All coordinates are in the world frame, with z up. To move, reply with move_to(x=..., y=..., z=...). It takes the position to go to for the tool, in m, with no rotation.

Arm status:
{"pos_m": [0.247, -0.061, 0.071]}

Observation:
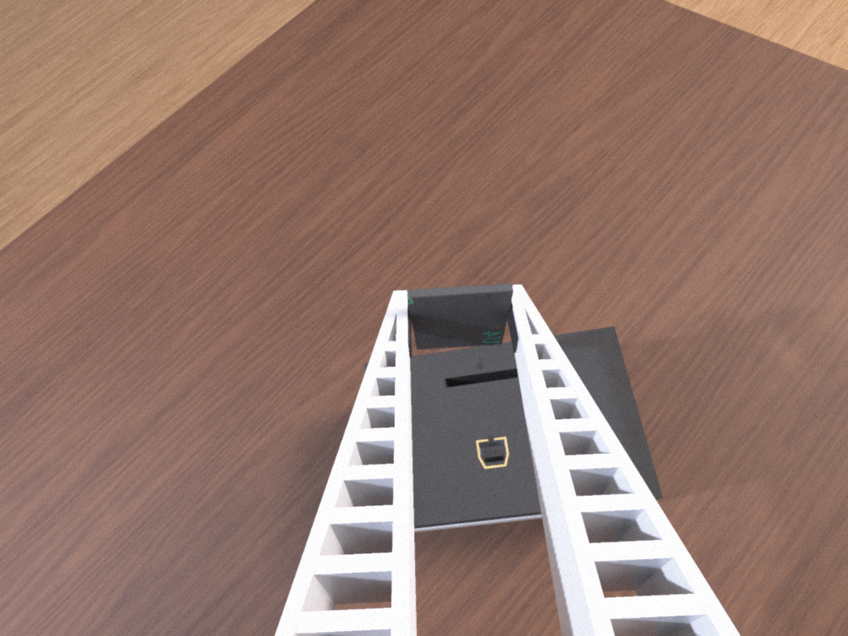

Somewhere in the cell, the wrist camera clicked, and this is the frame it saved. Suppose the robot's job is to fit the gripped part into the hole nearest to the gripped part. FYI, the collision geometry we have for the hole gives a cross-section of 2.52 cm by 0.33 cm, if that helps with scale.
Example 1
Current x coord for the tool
0.247
